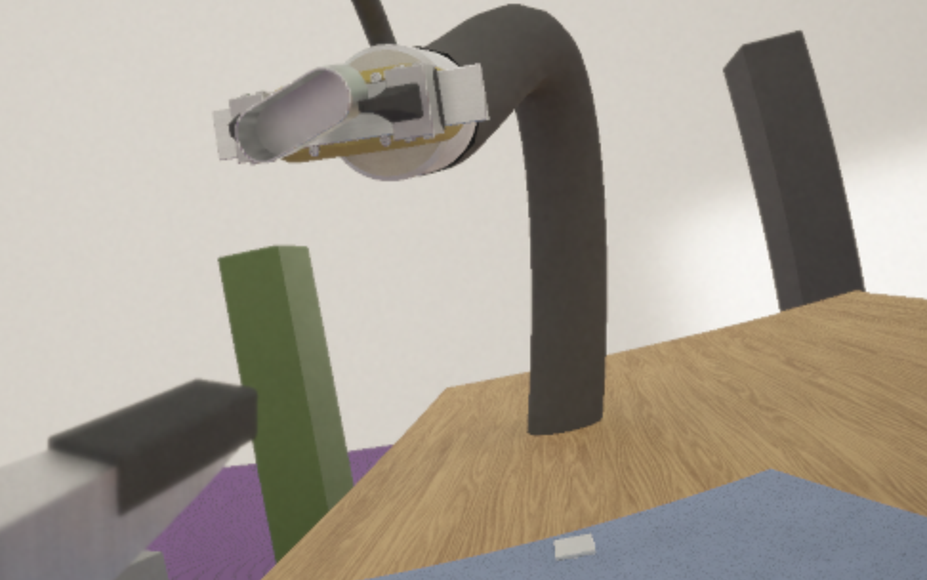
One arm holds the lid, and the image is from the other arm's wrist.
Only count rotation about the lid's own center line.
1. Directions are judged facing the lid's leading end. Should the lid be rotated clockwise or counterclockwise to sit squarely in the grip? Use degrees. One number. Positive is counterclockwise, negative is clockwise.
-19.5
